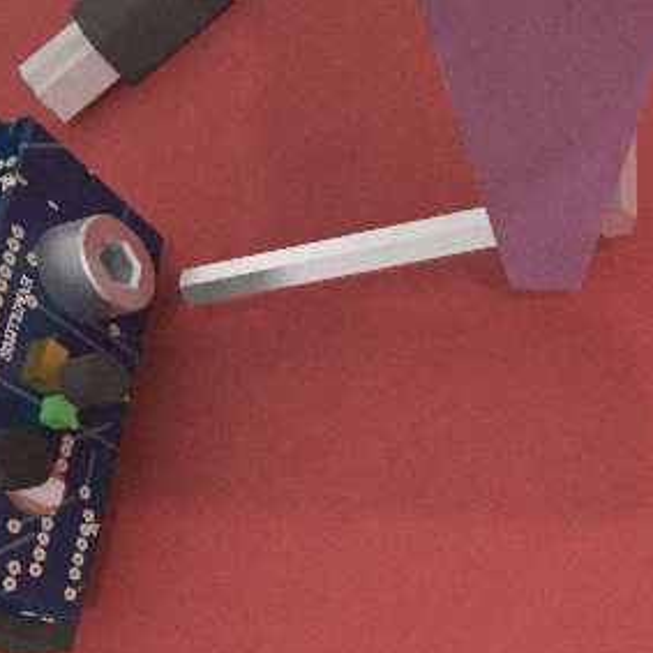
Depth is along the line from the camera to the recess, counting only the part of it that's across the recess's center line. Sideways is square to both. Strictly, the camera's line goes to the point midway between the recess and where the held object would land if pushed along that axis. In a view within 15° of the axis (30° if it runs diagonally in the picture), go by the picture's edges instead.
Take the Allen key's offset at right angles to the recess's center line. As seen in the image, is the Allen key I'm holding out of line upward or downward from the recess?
downward
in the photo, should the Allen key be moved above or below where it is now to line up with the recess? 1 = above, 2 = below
1
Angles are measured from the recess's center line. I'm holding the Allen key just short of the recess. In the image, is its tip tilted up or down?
Up
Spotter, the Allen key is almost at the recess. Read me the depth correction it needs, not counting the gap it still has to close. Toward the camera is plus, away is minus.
+5.8 mm
